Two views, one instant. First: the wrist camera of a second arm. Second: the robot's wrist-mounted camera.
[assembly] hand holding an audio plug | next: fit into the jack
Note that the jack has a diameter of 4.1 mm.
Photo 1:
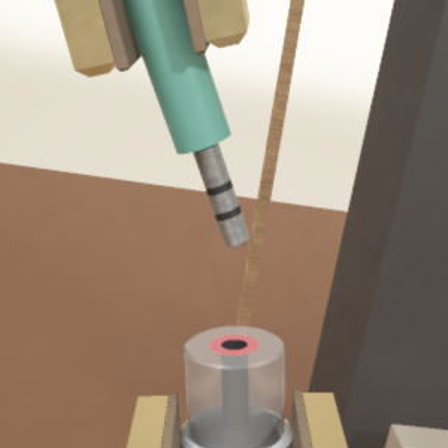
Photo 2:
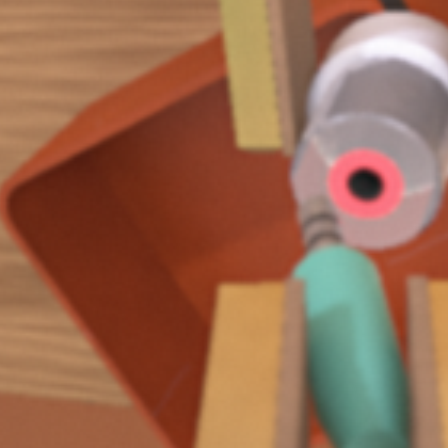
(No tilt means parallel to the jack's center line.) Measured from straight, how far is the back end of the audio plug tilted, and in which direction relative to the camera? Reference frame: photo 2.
7.6°, toward the camera

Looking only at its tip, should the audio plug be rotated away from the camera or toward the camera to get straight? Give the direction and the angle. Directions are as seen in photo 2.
Toward the camera, 7.6°

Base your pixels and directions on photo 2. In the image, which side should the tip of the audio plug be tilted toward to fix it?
Right

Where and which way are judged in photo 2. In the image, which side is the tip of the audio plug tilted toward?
Left

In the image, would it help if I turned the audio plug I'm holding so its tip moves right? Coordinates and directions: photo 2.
Yes

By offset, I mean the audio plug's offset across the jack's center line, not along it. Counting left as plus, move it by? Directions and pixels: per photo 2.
-3.4 mm

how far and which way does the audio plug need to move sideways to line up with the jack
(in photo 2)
3.4 mm right

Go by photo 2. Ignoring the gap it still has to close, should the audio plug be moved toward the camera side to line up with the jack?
No

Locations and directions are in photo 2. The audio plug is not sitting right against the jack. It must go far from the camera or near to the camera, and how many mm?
Far from the camera, by 5.6 mm.
